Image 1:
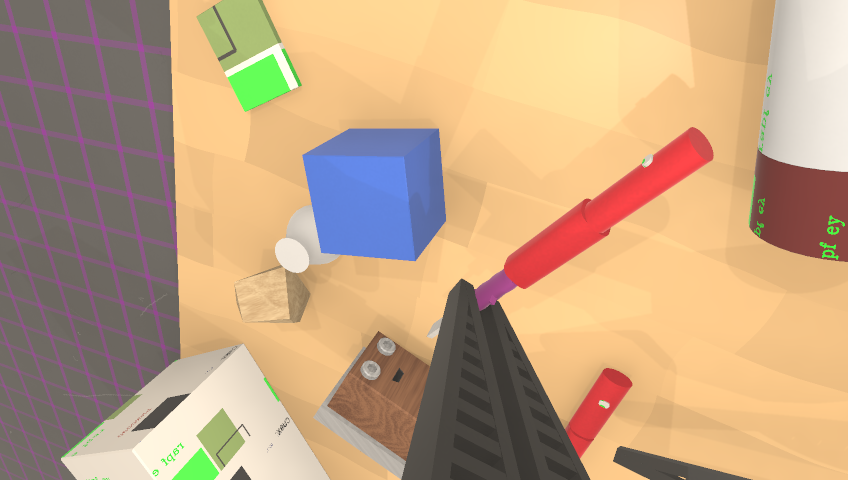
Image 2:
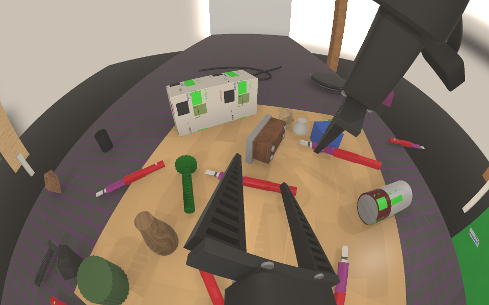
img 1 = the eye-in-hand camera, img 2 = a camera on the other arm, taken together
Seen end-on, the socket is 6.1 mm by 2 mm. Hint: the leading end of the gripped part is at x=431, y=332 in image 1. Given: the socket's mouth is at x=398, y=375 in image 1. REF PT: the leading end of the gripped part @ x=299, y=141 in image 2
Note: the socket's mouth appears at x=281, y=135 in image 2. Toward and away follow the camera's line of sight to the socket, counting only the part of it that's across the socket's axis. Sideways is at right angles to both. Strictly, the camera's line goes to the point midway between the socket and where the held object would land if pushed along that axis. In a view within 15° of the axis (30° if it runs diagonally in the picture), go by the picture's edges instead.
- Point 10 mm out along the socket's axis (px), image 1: x=411, y=358
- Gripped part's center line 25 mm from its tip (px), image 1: x=477, y=299
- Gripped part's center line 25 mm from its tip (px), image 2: x=319, y=147
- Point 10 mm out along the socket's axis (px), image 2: x=289, y=137
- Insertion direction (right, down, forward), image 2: [-0.89, -0.32, 0.33]
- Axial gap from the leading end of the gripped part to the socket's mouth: 22.9 mm
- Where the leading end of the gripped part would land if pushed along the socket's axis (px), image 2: x=281, y=136
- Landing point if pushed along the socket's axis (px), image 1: x=400, y=373

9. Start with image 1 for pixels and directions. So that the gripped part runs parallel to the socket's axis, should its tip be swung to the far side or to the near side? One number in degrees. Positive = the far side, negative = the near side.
-11

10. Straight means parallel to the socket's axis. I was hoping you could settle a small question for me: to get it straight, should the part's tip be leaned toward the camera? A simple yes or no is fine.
Yes

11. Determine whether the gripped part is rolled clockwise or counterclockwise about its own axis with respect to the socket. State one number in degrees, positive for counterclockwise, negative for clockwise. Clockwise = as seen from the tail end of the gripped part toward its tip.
+4

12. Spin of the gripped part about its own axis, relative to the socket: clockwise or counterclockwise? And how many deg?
4° counterclockwise

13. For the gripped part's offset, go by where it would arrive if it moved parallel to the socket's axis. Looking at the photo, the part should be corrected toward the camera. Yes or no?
Yes
